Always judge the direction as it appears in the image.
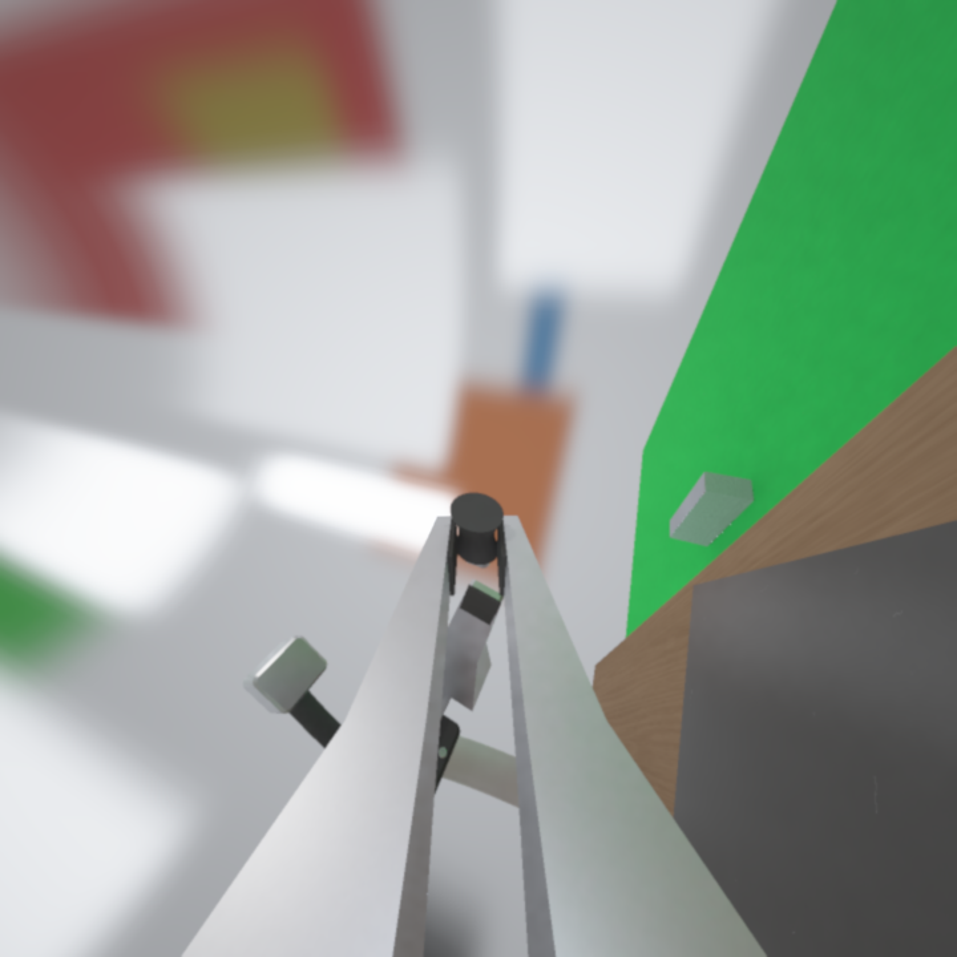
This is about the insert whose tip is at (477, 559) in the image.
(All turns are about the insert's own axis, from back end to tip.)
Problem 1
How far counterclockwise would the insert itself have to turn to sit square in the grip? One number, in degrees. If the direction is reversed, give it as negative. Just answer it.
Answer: 20
